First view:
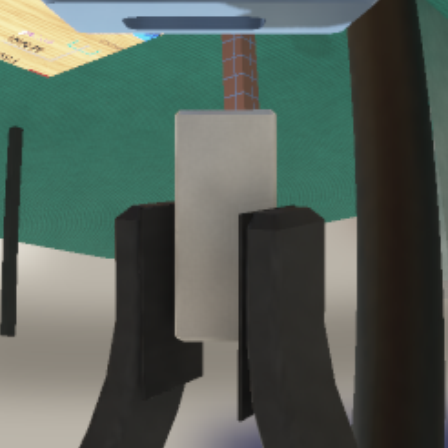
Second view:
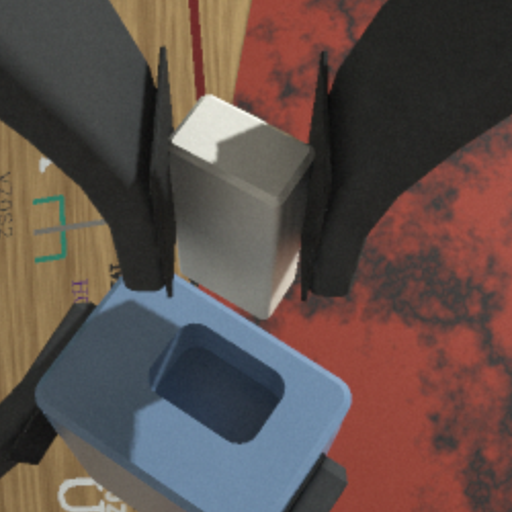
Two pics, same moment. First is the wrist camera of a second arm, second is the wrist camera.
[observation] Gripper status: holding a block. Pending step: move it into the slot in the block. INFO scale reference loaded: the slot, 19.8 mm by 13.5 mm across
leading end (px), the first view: x=226, y=110
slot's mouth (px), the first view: x=194, y=23
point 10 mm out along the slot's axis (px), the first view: x=194, y=95
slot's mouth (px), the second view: x=216, y=382
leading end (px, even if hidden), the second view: x=237, y=274
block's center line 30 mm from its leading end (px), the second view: x=240, y=169
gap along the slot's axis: 12 mm
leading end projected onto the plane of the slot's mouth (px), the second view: x=236, y=304
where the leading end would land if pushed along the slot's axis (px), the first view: x=226, y=35

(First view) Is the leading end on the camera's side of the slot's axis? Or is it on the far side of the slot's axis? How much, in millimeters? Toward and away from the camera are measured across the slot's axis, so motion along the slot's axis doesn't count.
far side, 13 mm

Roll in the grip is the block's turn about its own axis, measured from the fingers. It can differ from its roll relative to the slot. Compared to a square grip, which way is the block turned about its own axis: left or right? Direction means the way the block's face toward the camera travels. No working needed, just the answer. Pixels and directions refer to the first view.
right

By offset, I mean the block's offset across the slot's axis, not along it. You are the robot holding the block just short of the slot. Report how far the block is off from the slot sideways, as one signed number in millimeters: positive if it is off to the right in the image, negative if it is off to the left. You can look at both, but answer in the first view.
+5 mm

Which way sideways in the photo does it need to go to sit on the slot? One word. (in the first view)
left
